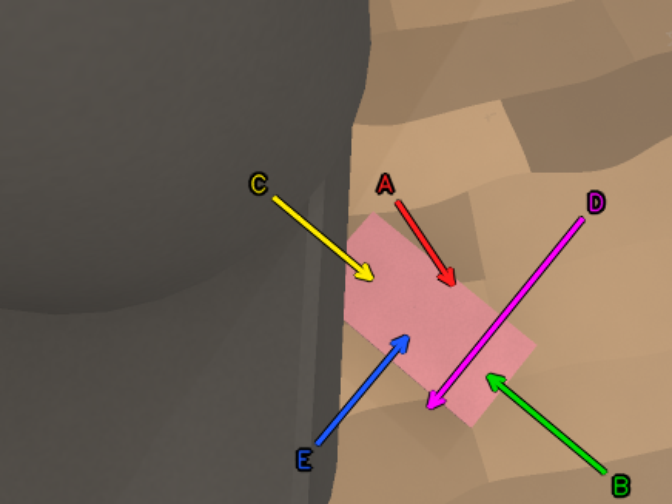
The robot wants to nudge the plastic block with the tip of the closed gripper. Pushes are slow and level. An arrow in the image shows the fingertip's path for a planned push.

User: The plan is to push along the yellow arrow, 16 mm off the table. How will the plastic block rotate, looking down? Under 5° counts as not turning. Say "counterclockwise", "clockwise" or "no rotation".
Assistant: no rotation
